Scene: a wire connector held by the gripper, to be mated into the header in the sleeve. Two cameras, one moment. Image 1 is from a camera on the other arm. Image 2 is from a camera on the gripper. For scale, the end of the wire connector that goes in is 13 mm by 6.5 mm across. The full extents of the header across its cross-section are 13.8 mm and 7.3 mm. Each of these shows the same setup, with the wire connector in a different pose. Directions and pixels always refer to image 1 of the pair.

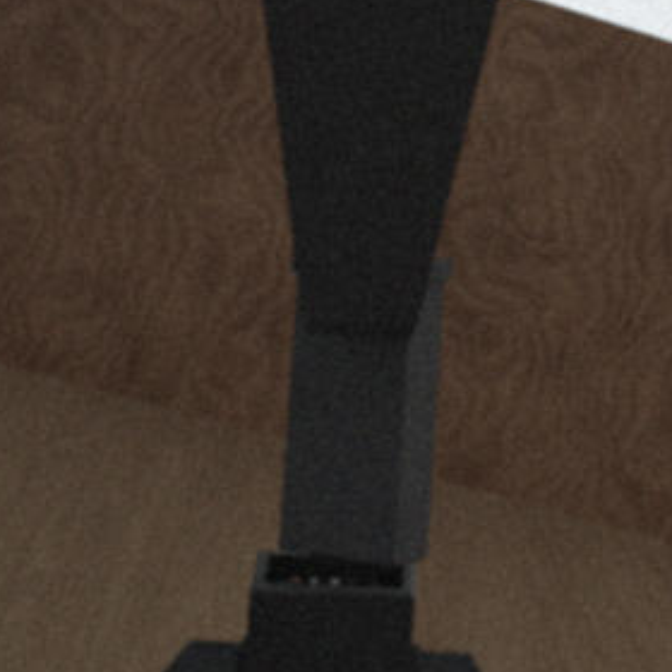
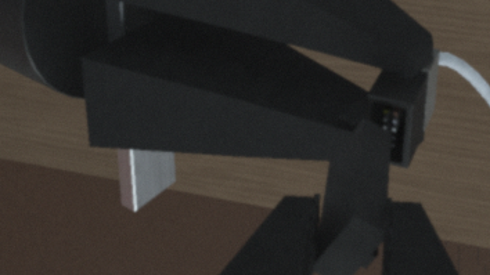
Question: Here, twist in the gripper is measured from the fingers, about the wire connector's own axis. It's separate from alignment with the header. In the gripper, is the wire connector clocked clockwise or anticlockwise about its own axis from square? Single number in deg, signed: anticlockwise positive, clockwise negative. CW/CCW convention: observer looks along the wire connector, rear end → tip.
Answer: -30
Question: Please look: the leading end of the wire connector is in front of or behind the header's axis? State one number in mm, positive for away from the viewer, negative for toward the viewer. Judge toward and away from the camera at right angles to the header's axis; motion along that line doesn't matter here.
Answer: -5
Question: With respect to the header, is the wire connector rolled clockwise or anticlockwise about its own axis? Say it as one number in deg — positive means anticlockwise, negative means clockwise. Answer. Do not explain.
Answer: -30
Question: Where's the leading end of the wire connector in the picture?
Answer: (352, 555)
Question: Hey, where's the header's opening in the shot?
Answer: (334, 571)
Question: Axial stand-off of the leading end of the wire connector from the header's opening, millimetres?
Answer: 4 mm

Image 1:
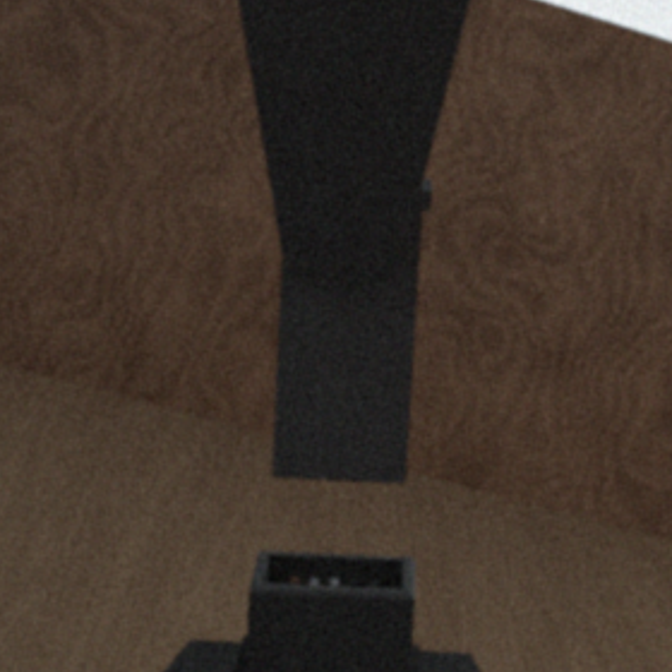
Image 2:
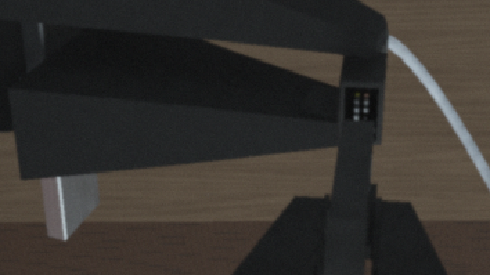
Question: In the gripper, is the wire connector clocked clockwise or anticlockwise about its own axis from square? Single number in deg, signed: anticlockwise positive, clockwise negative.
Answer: 0
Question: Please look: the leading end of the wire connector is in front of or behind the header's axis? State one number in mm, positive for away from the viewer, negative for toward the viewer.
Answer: 0
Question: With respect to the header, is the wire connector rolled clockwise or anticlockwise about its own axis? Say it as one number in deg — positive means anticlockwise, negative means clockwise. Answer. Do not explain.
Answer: 0
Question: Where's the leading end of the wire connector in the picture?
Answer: (340, 470)
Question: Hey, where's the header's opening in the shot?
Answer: (334, 571)
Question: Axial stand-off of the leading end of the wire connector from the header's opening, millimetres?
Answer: 11 mm

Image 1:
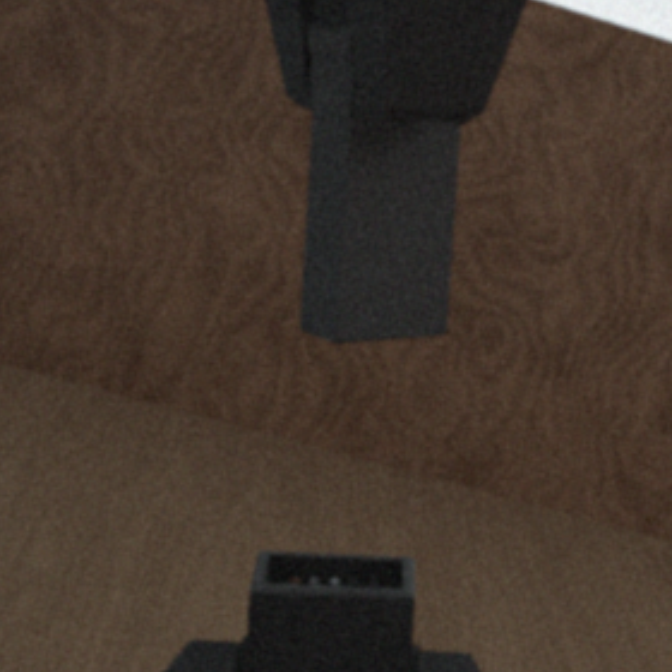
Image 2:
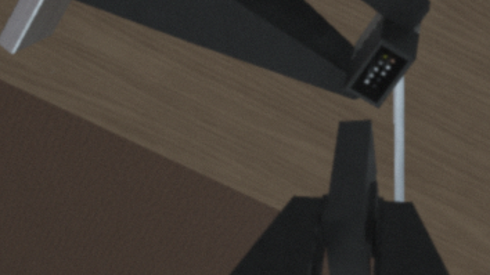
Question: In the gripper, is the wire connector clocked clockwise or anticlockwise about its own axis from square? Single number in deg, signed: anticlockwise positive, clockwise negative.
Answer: 8
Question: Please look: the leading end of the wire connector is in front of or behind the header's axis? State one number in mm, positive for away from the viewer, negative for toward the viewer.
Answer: 0
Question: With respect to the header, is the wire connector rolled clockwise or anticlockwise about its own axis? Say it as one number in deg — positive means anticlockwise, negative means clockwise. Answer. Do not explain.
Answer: 36
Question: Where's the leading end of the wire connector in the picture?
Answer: (373, 334)
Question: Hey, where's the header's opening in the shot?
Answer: (334, 571)
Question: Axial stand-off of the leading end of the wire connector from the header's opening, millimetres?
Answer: 25 mm
